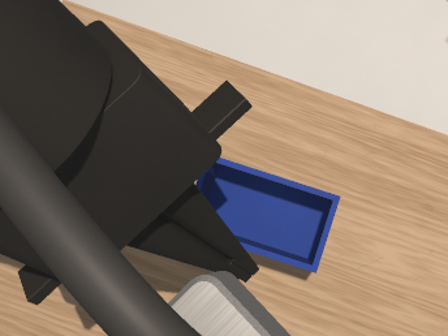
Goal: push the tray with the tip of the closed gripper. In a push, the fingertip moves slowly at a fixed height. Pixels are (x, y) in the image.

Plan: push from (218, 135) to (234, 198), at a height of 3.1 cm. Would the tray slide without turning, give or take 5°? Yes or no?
No
